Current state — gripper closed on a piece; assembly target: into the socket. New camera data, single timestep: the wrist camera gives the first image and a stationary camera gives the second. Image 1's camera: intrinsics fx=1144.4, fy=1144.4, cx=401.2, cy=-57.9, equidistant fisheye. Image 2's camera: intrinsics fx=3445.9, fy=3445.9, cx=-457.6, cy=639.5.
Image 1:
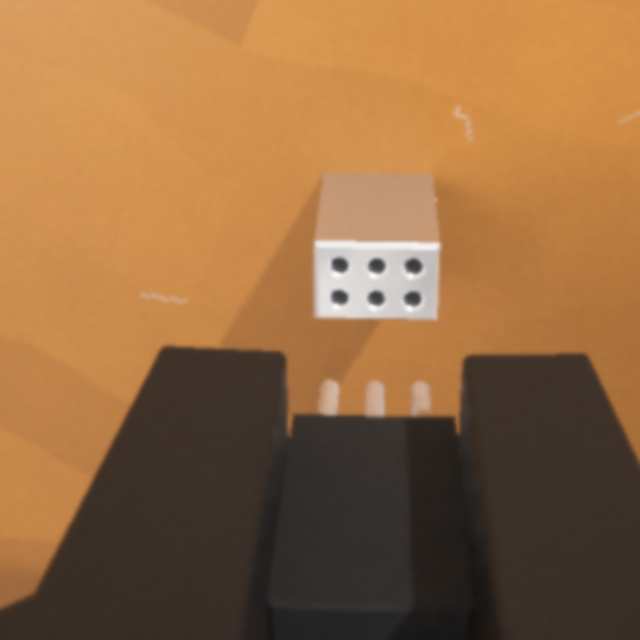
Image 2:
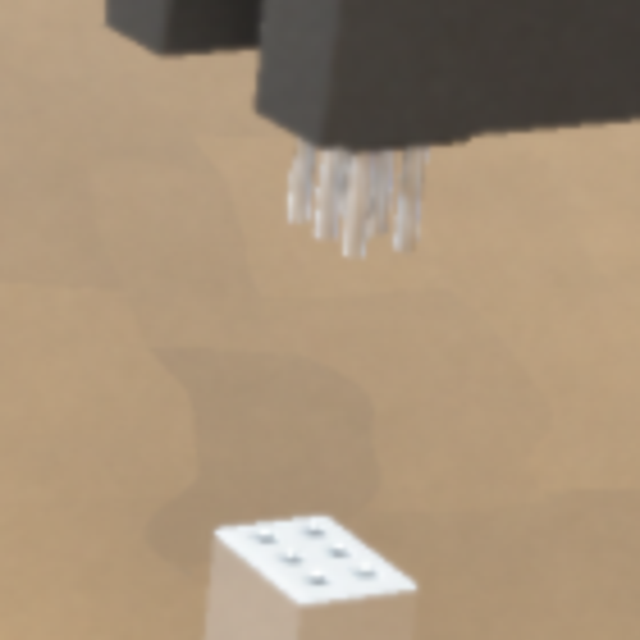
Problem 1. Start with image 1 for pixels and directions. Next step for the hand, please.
It's lined up and straight, so push it straight in.
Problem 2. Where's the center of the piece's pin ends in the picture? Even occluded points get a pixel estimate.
(374, 407)
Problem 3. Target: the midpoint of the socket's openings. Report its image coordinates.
(376, 283)
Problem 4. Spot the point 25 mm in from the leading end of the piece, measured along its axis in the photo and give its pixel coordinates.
(370, 624)
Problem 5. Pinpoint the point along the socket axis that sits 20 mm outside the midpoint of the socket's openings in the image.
(374, 394)
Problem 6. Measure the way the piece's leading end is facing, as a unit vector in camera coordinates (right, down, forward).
[-0.01, -0.17, 0.99]
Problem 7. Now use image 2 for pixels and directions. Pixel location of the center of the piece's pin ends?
(350, 234)
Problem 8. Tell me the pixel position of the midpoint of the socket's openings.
(314, 554)
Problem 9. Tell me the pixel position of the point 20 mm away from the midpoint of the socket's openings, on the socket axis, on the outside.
(346, 259)
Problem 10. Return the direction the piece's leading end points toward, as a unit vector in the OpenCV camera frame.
[0.00, 0.90, 0.43]
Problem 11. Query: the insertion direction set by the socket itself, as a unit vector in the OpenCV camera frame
[0.00, 0.91, 0.42]
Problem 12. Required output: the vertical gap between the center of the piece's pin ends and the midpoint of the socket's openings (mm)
21.7 mm
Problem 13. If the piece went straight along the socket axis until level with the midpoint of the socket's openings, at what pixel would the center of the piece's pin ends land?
(316, 554)
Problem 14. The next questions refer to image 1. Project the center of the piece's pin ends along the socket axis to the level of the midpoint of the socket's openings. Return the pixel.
(376, 284)
